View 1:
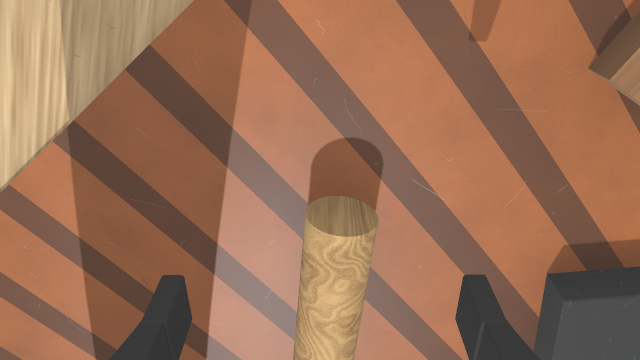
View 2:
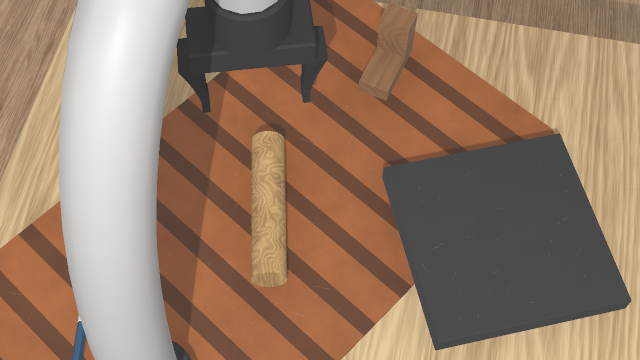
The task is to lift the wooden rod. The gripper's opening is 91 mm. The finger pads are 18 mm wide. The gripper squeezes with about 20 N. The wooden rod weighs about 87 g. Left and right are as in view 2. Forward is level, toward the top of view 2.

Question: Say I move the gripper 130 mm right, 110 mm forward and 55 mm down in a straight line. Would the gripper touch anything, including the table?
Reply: Yes.
